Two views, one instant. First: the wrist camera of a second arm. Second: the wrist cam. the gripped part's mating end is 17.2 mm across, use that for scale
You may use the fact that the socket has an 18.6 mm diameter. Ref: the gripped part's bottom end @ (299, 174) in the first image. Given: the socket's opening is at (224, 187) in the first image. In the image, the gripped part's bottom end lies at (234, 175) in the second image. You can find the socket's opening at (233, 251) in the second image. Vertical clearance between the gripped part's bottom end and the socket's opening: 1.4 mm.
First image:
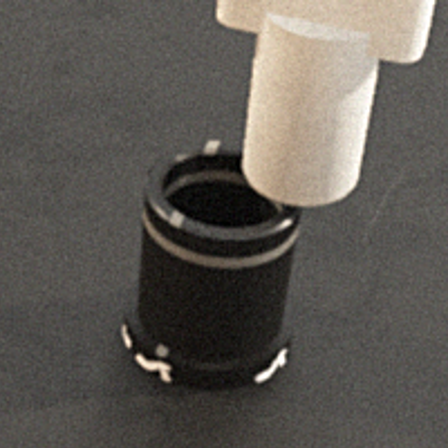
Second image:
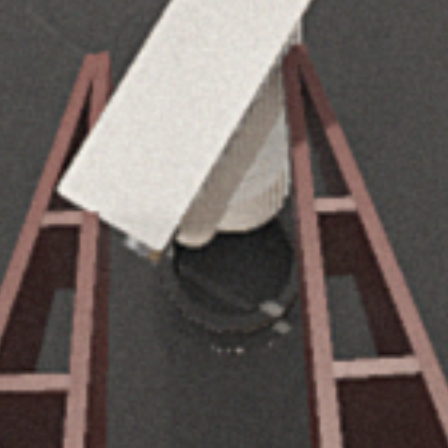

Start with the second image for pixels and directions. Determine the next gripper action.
Swing the gripped part's rear end 2° right, pivoting on its tip. Move the gripped part 11 mm down in the image. Then slide it straight in.
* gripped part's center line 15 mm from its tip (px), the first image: (313, 79)
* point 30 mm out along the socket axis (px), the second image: (230, 222)
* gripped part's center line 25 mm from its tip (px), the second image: (225, 141)
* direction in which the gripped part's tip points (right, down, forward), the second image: [0.13, 0.24, 0.96]
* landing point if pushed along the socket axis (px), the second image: (234, 177)
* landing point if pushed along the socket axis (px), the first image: (298, 181)
